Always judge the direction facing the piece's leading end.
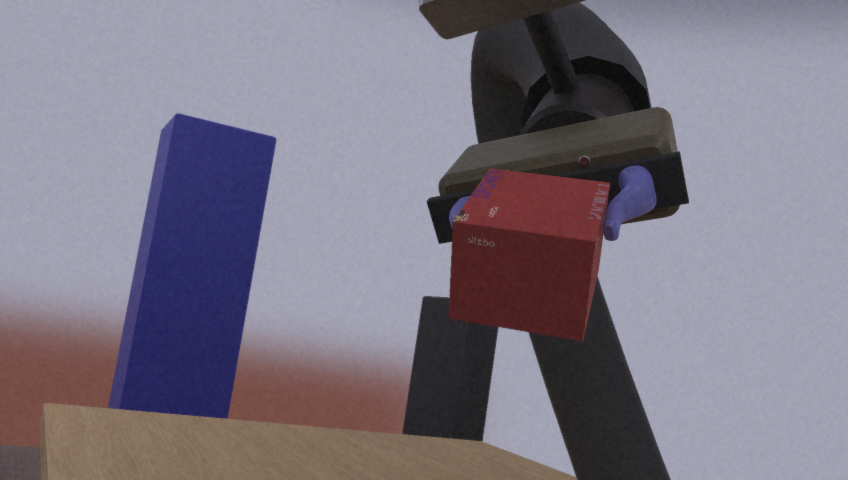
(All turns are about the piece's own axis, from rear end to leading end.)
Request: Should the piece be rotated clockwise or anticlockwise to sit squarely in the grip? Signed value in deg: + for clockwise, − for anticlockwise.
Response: -18
